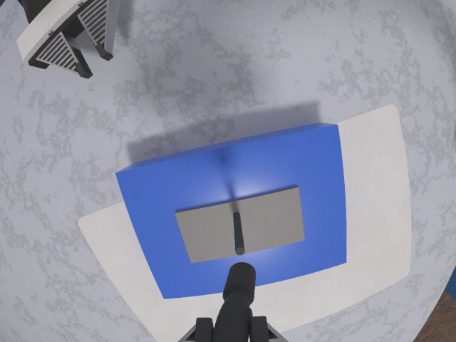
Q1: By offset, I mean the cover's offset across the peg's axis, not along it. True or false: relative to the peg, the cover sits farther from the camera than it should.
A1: False
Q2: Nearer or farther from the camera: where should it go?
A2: farther
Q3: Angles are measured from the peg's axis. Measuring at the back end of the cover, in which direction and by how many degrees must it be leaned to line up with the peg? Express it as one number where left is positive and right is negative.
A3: -8°
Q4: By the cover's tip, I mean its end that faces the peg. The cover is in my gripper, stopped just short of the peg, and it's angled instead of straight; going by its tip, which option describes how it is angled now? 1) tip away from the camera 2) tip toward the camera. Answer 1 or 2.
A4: 1
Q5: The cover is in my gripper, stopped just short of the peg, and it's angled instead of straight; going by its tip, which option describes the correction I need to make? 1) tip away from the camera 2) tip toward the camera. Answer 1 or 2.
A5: 2
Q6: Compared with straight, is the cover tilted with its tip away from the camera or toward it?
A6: It's tilted with its tip away from the camera.
